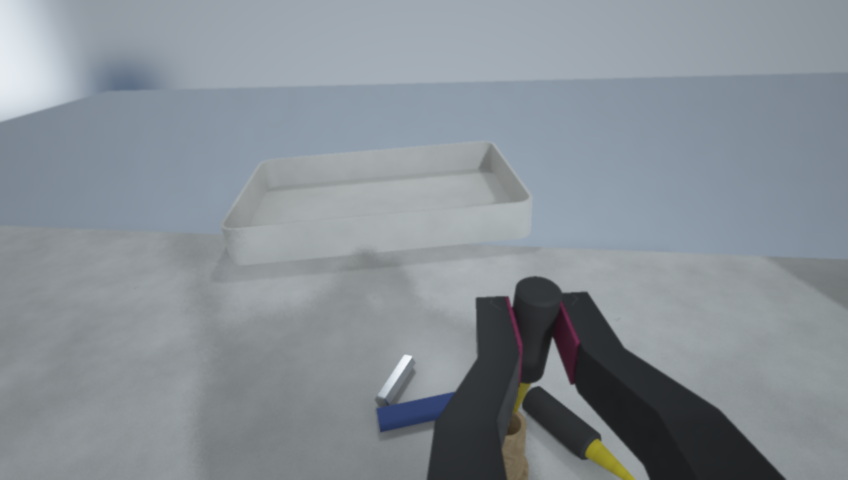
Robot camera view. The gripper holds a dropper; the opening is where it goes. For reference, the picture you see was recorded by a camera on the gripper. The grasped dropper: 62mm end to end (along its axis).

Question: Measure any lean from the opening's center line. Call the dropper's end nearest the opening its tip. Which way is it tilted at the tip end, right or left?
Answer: left

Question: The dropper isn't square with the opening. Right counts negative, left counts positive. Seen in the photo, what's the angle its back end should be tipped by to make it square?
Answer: 5°

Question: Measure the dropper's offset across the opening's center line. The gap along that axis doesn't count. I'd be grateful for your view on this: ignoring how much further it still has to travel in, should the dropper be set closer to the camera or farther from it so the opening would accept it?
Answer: closer

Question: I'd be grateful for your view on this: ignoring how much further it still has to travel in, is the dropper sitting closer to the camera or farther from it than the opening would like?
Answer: farther

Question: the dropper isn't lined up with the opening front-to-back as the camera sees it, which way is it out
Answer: back, away from the camera

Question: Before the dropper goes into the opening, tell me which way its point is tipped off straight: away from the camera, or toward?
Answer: Away

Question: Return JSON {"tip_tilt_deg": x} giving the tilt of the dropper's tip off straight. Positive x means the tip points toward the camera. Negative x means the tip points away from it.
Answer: {"tip_tilt_deg": -5}

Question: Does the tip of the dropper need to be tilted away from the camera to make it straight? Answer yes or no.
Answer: no

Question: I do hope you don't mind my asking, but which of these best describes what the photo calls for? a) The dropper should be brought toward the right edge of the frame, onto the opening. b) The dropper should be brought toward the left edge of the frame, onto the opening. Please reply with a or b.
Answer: b

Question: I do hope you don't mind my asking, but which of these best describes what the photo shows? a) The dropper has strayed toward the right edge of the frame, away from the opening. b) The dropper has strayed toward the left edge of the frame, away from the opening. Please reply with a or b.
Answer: a

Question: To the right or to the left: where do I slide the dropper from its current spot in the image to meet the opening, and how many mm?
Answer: To the left, 3.2 mm
